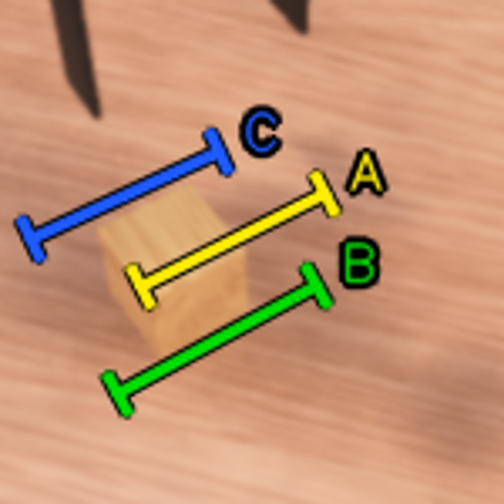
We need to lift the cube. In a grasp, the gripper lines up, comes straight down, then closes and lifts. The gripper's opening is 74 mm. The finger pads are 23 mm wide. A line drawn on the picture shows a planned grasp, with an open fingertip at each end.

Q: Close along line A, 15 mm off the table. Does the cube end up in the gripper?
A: No.
